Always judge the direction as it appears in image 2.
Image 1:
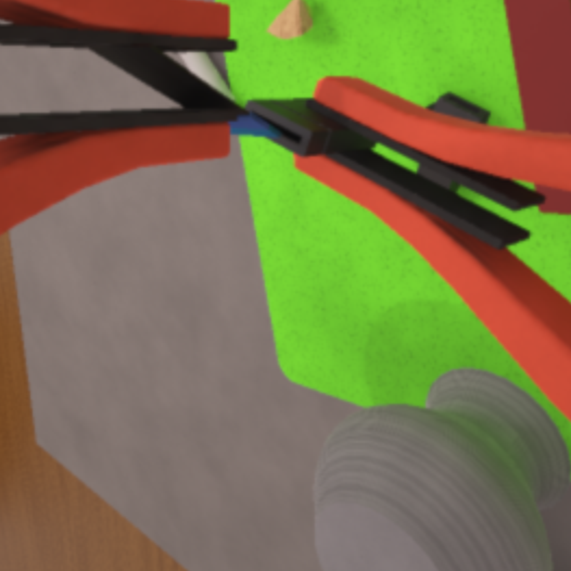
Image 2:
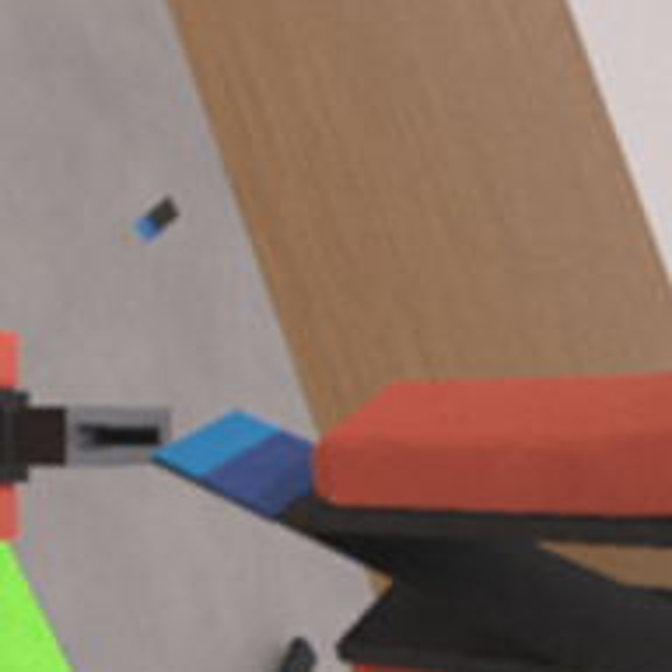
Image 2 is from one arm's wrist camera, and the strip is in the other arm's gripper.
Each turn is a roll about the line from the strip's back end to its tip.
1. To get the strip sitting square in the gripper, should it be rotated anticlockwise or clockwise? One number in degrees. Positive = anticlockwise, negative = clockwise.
1.4
